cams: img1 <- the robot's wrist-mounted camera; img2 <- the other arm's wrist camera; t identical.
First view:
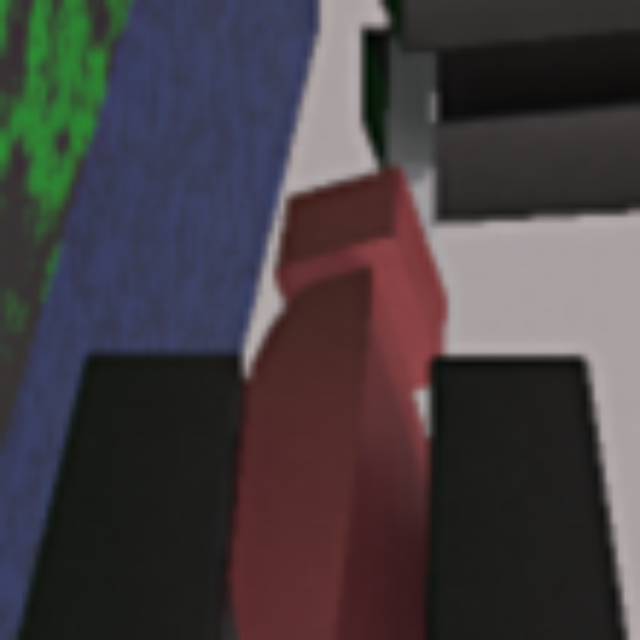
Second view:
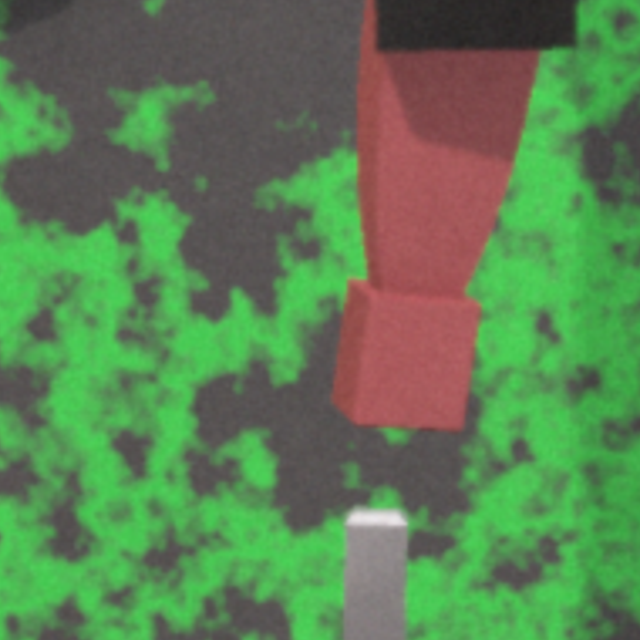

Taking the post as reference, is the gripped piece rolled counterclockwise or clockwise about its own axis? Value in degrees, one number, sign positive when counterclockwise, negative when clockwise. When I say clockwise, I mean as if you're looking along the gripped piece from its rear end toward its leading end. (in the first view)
+18
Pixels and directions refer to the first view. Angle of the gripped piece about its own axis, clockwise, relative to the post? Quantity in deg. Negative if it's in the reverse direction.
-18
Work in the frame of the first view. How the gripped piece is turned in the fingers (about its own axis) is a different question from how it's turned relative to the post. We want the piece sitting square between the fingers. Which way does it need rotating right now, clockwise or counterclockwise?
It needs rotating clockwise, by 18°.
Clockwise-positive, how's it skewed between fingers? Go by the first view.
-18°
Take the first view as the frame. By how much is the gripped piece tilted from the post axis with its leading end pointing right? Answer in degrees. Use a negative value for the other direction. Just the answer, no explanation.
+1
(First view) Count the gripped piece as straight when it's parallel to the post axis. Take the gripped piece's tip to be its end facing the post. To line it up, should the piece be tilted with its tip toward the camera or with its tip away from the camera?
Tilt it 7° with its tip toward the camera.
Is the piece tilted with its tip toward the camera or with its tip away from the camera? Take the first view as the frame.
It's tilted 7° with its tip away from the camera.
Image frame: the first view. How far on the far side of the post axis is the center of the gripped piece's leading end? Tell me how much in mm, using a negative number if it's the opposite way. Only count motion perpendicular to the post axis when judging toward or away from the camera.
-1
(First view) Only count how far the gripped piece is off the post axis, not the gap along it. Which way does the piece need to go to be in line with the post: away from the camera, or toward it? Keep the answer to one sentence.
It needs to go away from the camera.
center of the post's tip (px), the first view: (409, 208)
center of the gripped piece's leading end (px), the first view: (367, 248)
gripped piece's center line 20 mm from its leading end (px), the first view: (350, 400)
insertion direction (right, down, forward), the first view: [0.00, -0.51, 0.86]
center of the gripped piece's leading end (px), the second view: (396, 418)
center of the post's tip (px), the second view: (376, 510)
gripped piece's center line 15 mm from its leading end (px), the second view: (422, 240)
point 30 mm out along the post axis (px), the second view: (378, 147)
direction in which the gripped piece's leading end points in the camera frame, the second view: [-0.14, 0.94, 0.30]
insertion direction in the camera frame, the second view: [-0.02, 0.95, 0.33]
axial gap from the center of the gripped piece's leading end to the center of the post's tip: 7 mm
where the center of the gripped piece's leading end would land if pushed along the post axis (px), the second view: (395, 502)
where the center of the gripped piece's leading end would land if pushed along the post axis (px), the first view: (370, 186)
